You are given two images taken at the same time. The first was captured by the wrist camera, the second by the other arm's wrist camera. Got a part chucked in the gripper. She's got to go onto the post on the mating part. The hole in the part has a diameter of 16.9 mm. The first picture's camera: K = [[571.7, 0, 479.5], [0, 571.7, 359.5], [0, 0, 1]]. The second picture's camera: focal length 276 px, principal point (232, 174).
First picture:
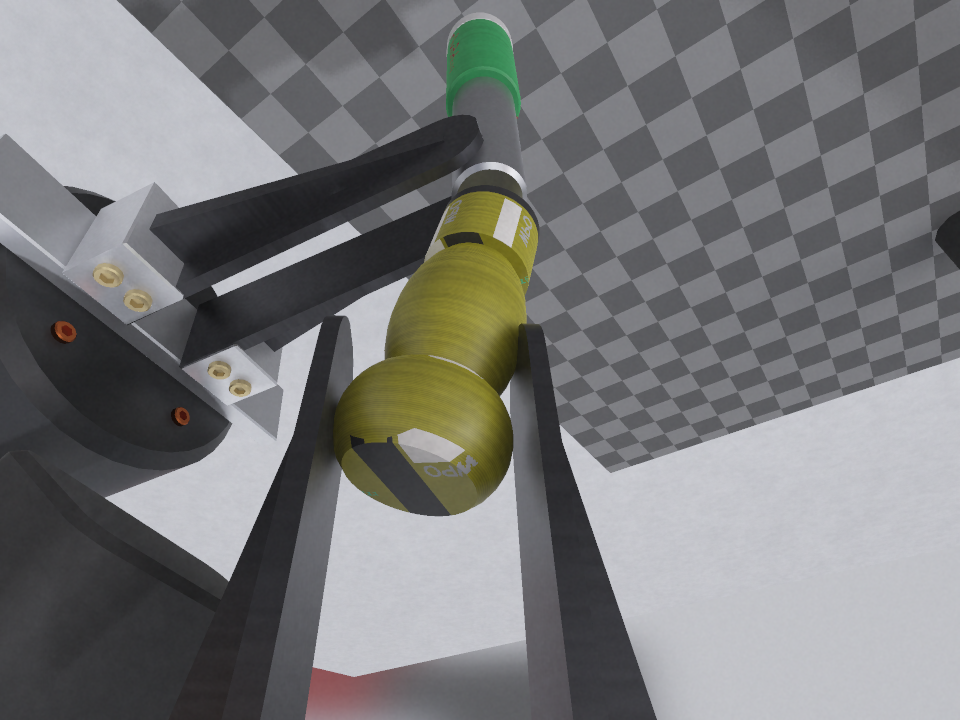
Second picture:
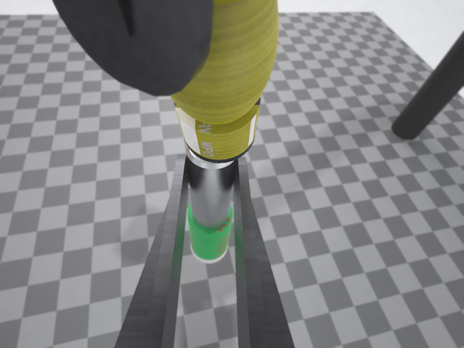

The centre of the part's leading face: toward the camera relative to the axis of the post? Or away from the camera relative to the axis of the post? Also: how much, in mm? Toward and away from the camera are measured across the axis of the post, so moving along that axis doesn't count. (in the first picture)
2.2 mm away
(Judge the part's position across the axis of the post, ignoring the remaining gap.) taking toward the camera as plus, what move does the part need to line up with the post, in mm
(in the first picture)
+2.2 mm
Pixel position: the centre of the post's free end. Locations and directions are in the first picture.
(489, 199)
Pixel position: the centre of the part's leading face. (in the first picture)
(491, 228)
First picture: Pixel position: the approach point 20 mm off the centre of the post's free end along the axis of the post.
(493, 257)
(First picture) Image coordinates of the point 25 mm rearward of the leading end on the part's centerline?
(464, 309)
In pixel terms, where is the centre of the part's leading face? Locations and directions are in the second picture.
(219, 131)
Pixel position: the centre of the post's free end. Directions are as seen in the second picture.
(212, 146)
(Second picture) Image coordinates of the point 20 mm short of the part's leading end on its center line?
(216, 83)
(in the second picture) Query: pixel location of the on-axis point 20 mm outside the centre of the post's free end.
(213, 93)
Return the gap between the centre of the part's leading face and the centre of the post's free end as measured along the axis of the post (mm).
7.3
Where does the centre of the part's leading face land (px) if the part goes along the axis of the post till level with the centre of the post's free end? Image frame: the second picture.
(218, 148)
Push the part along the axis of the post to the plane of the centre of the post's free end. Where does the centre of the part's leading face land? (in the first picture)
(489, 208)
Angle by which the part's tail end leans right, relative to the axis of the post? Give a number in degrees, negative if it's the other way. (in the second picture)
-4
